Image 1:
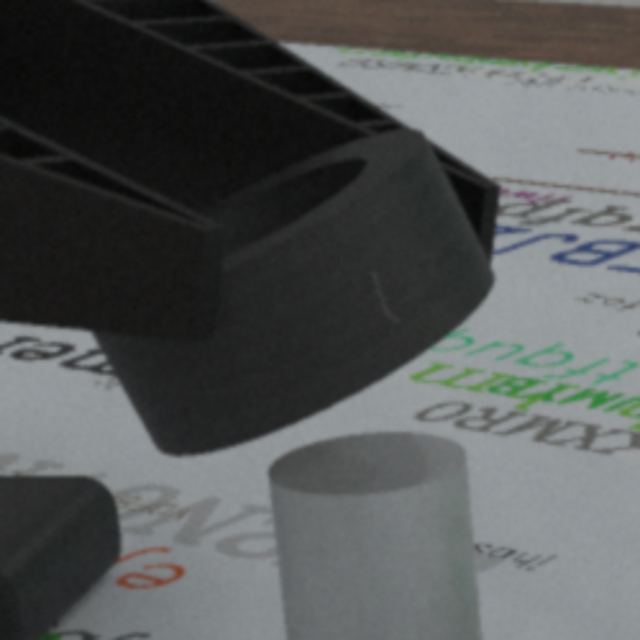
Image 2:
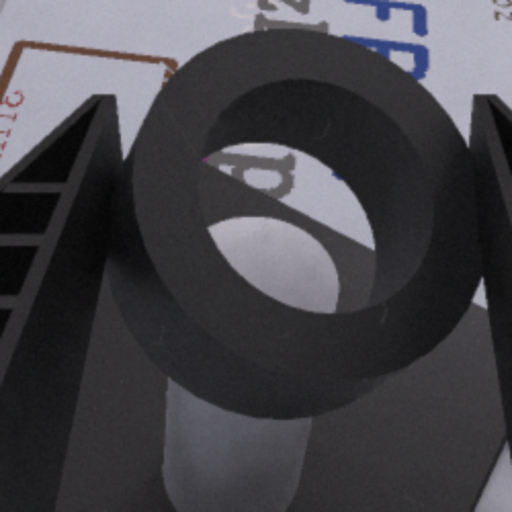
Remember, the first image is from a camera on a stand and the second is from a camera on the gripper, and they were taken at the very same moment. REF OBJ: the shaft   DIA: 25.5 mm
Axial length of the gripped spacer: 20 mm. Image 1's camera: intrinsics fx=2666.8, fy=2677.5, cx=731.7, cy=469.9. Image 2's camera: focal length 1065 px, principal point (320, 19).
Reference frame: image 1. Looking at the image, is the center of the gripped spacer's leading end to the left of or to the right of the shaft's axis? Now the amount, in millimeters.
Left, 3.9 mm
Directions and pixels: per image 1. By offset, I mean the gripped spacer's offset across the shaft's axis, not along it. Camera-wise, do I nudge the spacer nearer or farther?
nearer
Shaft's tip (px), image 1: (367, 462)
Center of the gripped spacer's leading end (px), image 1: (326, 359)
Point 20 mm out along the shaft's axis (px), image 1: (352, 312)
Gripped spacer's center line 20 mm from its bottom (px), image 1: (252, 220)
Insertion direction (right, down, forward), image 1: [0.05, 0.95, 0.32]
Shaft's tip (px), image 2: (257, 280)
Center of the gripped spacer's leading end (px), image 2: (272, 244)
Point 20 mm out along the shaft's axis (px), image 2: (268, 192)
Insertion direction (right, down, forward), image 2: [-0.12, 0.78, 0.62]
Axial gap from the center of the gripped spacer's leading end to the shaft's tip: 13.7 mm
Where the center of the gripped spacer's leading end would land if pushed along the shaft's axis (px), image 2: (263, 303)
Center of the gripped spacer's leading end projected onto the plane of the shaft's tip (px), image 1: (336, 461)
